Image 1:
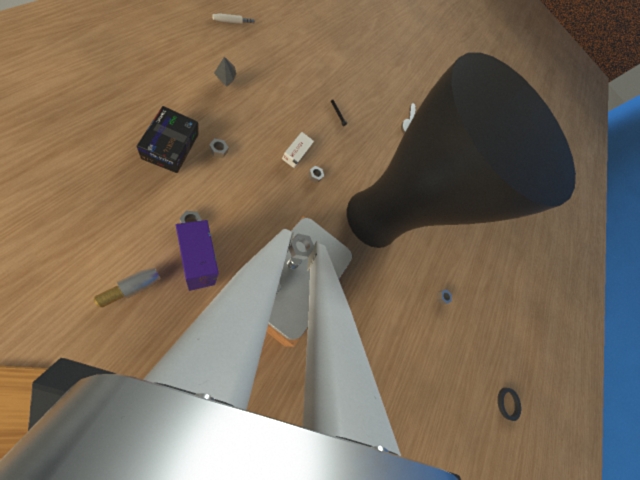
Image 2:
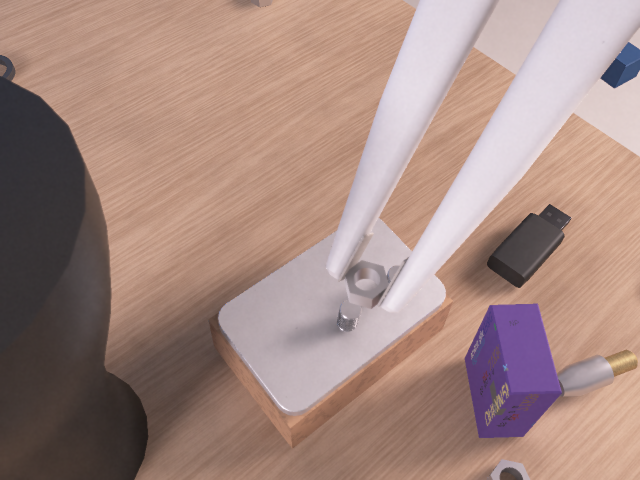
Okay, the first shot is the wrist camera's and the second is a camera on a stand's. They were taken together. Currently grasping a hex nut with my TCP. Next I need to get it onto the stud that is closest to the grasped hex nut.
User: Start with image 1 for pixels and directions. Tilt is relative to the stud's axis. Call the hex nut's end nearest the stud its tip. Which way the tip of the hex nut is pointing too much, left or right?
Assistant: It points too much to the left.
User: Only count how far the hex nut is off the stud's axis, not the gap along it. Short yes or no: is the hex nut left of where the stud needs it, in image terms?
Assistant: Yes
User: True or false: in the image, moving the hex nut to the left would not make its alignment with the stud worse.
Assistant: False
